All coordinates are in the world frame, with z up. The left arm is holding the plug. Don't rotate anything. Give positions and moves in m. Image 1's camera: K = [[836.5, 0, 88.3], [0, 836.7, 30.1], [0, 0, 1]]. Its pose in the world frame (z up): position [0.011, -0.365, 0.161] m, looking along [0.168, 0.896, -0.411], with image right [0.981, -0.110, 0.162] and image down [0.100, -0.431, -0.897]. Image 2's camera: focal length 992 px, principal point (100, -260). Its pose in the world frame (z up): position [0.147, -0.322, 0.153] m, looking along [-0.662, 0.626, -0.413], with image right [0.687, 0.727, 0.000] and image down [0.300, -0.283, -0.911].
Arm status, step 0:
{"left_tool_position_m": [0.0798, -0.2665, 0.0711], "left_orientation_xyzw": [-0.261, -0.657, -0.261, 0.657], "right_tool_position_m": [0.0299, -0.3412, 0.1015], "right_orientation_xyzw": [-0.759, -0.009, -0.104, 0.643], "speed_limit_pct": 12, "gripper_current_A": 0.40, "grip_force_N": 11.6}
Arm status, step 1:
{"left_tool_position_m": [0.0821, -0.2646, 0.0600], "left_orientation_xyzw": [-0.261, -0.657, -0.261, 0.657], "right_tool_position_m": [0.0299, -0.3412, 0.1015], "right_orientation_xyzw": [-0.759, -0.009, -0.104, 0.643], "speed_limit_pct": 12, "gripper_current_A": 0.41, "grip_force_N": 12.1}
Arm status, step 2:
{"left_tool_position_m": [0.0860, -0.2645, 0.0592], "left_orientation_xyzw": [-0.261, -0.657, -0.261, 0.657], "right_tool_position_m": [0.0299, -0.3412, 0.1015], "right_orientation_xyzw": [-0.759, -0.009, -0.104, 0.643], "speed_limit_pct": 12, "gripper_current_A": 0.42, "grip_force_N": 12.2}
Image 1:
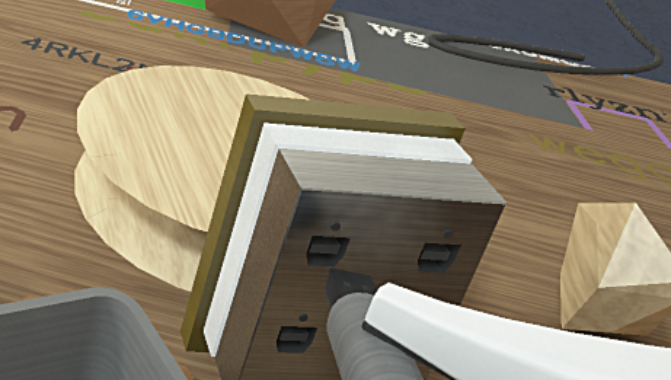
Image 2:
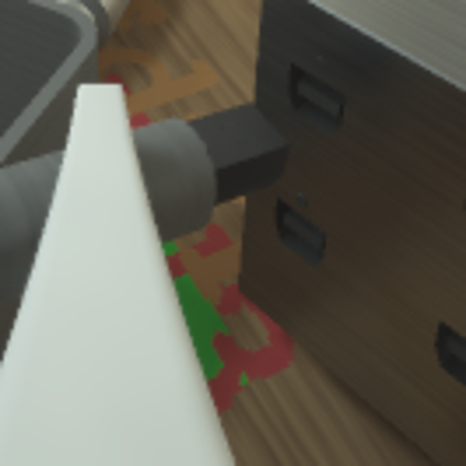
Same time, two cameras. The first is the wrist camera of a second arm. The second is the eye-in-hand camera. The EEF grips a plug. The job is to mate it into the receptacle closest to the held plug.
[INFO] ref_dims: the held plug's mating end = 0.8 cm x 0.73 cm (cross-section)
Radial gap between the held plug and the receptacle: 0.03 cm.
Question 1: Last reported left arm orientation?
[-0.261, -0.657, -0.261, 0.657]

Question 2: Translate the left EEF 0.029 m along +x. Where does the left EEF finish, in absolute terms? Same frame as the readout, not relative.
[0.1150, -0.2645, 0.0592]
